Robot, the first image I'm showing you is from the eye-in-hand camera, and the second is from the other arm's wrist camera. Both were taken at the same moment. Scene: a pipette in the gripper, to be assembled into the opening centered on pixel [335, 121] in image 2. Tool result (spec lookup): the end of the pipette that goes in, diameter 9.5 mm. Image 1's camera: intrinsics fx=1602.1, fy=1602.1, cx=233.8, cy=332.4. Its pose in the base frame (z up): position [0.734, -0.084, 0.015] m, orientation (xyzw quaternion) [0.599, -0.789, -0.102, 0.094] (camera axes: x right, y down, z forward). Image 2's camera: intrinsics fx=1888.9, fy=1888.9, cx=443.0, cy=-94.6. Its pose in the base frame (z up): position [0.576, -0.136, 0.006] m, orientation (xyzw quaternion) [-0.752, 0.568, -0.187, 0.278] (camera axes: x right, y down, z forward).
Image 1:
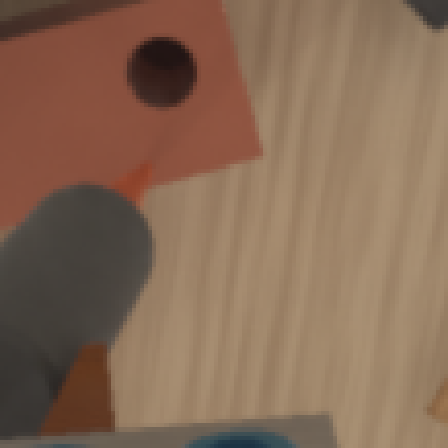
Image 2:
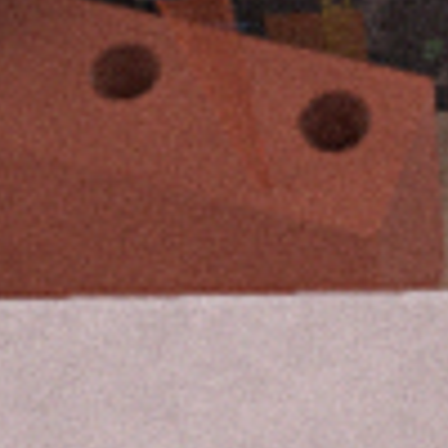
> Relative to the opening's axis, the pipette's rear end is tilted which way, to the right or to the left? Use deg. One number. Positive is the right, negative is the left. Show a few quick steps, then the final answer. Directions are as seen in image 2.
Tip at (264, 184)
30 mm back along its center line: (215, 54)
If it were straight, that would be at (238, 61)
The difference has a component of 21.9 px to the left
At about 7.98 px/mm, that's 21.9 / 7.98 = 2.7 mm
Its rear end leans asin(2.7 / 30) = 5° that way, so its tip points to the right
So: -5
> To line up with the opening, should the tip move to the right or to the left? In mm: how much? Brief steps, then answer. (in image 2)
Tip at (264, 184), opening at (335, 121)
Gap along the axis ≈ 0.7 mm
Pushed straight in, it lands at (264, 187)
Its miss has a component of 80.7 px to the left
Scale that way ≈ 7.16 px/mm
Offset = 80.7 / 7.16 = 11.3 mm
So: Right, 11.3 mm
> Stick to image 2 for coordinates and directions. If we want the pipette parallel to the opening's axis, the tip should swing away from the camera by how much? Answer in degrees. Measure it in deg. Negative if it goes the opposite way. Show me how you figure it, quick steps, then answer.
Tip at (264, 184)
30 mm back along its center line: (215, 54)
If it were straight, that would be at (238, 61)
The difference has a component of 12.4 px further from the camera
At about 6.47 px/mm, that's 12.4 / 6.47 = 1.9 mm
Its rear end leans asin(1.9 / 30) = 4° that way, so its tip points nearer to the camera
So: 4
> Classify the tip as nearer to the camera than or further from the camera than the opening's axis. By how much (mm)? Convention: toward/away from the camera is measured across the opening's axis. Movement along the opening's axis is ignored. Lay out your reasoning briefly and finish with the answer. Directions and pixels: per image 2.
Tip at (264, 184), opening at (335, 121)
Gap along the axis ≈ 0.7 mm
Pushed straight in, it lands at (264, 187)
Its miss has a component of 51.7 px nearer to the camera
Scale that way ≈ 6.07 px/mm
Offset = 51.7 / 6.07 = 8.5 mm
So: Nearer, 8.5 mm
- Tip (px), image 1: (146, 167)
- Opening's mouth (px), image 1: (161, 72)
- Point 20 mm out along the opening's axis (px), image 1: (159, 90)
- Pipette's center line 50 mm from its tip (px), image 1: (89, 247)
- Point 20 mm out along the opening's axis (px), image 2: (323, 40)
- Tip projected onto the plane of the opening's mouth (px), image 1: (147, 166)
